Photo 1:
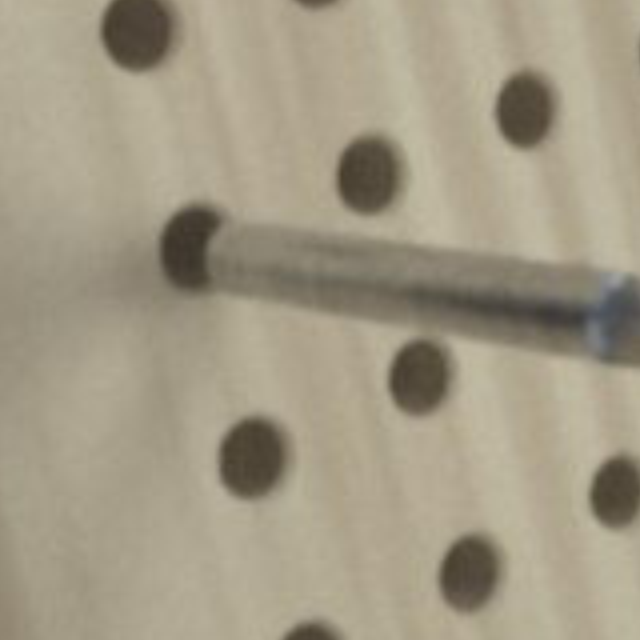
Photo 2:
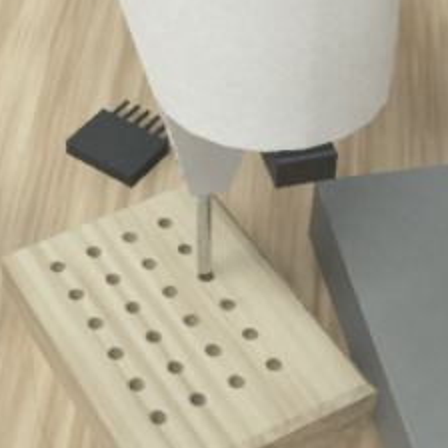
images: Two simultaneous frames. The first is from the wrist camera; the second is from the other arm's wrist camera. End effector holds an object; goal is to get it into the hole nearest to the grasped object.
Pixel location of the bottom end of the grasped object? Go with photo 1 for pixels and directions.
(233, 257)

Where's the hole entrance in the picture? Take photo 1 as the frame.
(199, 248)

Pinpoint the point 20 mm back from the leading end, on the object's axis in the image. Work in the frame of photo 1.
(563, 310)

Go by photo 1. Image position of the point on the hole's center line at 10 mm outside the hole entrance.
(342, 259)

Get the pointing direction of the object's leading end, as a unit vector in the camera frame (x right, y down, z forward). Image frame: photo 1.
[-0.59, -0.03, 0.81]

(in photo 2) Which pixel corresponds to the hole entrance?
(206, 275)

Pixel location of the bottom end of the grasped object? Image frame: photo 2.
(203, 269)

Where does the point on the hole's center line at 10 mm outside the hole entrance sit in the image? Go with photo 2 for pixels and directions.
(207, 245)

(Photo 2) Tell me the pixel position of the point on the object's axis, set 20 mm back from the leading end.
(204, 206)

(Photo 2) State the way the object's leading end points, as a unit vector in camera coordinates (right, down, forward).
[0.05, 0.76, 0.65]

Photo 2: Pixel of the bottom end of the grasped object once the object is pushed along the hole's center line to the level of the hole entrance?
(203, 274)

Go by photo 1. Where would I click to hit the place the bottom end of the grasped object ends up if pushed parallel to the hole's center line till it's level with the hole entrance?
(210, 255)

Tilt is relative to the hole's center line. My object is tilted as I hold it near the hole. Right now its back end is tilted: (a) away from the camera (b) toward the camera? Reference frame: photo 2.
a

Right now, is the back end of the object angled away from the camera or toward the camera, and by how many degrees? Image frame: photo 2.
Away from the camera, 2 degrees

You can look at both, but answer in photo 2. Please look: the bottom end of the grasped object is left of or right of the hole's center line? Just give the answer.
Left

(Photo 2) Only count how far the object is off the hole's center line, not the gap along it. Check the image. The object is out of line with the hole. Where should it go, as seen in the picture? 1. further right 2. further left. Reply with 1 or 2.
1

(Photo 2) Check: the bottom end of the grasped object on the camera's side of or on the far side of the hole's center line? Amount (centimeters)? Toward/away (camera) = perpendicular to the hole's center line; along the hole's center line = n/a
Far side, 0.02 cm
